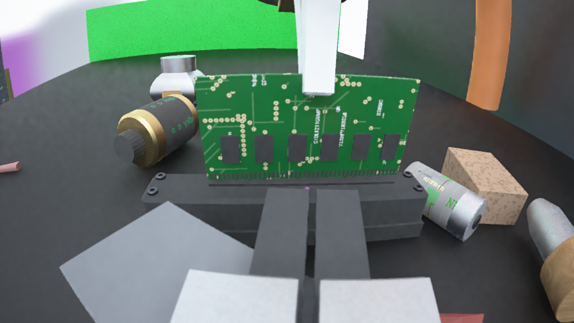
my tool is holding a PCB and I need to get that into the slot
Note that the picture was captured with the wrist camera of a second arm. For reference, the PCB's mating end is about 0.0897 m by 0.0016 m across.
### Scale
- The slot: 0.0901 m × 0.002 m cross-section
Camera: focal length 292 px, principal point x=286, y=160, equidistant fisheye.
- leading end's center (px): x=306, y=177
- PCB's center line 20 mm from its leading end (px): x=309, y=139
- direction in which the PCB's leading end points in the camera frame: [-0.02, 0.83, 0.56]
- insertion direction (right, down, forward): [-0.04, 0.89, 0.46]
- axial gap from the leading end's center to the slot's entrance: 4.0 mm
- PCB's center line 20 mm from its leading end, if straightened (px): x=309, y=136
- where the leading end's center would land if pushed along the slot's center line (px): x=305, y=184

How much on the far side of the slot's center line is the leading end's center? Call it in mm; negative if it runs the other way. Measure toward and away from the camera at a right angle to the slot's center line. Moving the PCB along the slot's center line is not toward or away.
-0.1

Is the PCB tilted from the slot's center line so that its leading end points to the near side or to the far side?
far side

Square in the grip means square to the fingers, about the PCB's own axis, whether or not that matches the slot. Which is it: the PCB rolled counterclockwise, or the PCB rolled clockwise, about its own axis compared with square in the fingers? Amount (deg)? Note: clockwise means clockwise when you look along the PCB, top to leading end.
1 deg clockwise
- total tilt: 7 deg
